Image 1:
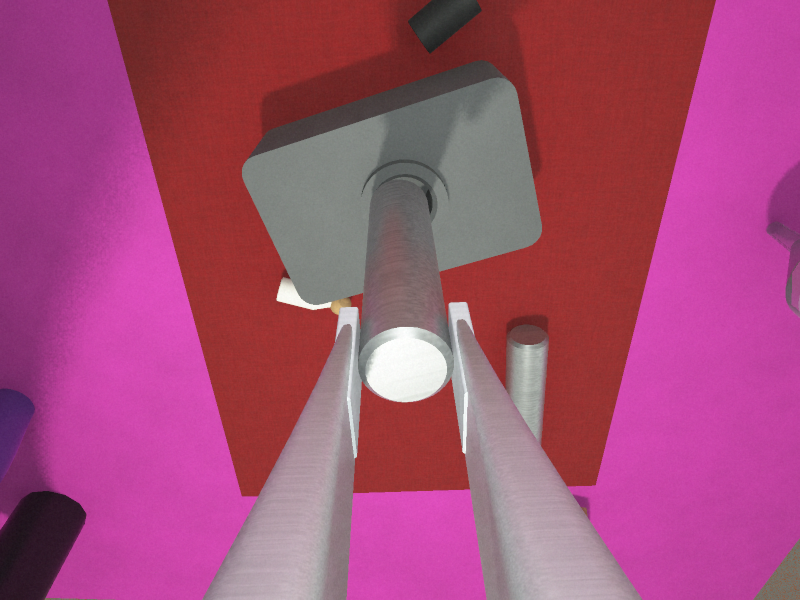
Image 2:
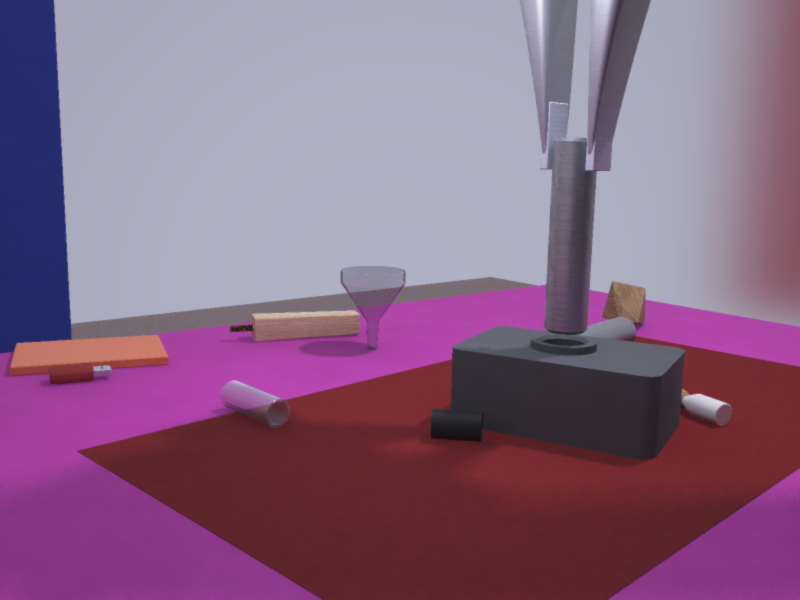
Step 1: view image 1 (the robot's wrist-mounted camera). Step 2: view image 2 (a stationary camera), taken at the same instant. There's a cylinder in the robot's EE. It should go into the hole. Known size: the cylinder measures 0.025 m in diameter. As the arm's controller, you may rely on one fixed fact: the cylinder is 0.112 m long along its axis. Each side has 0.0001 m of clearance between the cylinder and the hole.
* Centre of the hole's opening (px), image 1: (404,206)
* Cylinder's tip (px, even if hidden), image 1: (398,205)
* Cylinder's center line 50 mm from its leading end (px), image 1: (401,259)
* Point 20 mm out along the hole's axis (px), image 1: (405,224)
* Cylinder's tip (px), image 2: (565,331)
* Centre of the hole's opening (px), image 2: (563,340)
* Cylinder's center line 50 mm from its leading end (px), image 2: (570,246)
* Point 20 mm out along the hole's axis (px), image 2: (565,307)
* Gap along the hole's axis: 6 mm
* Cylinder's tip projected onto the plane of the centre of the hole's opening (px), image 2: (564,341)
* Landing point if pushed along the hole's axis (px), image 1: (398,200)

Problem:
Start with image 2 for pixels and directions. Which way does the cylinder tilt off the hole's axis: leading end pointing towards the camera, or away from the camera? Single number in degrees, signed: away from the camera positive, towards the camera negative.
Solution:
0.0

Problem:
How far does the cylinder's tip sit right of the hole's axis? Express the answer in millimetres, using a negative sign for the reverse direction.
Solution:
1

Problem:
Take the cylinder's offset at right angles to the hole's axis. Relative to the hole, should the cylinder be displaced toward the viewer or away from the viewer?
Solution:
Away from the viewer
